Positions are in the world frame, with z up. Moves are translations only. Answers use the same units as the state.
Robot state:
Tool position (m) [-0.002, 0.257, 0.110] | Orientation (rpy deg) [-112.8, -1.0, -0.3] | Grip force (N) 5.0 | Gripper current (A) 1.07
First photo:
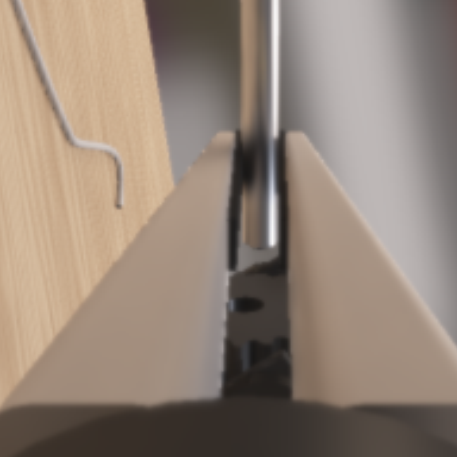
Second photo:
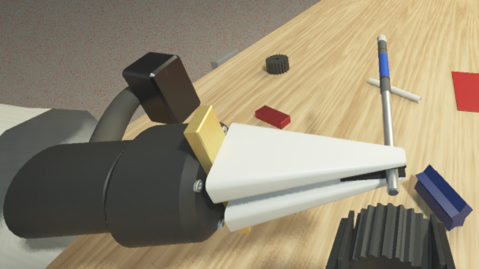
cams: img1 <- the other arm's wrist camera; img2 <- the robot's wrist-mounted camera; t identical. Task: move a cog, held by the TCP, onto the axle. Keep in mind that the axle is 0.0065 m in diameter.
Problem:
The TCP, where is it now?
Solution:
[-0.002, 0.257, 0.110]
